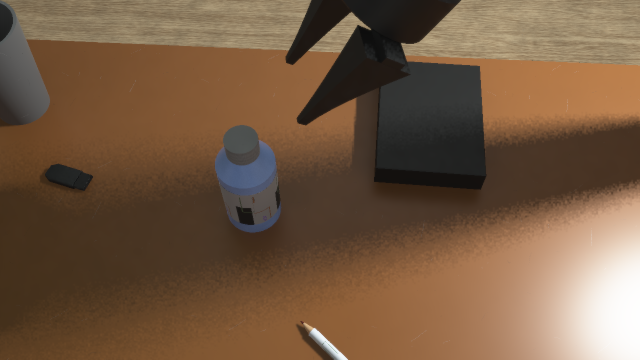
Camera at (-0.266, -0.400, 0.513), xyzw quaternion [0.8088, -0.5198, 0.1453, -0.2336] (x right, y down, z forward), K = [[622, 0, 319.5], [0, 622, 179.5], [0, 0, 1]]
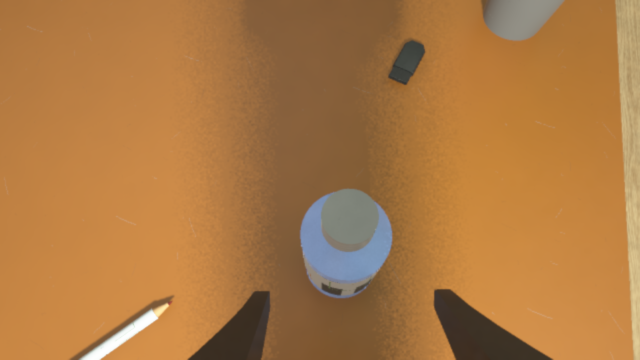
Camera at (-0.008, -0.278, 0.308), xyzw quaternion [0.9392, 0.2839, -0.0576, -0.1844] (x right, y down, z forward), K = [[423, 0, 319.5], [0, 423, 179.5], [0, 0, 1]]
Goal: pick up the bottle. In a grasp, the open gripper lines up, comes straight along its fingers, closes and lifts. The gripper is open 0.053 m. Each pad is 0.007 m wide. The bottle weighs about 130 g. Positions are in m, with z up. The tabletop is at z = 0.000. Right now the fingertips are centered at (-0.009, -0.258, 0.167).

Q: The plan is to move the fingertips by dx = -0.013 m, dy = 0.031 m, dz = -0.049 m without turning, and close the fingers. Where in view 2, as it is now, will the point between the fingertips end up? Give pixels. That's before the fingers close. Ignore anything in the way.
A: (356, 236)

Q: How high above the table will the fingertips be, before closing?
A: 0.118 m

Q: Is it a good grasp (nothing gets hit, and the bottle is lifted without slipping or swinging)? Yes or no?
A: No

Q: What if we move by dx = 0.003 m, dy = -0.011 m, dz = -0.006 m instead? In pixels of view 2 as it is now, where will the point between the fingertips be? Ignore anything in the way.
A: (341, 336)

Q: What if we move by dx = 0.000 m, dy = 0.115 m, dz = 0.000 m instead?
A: (501, 57)
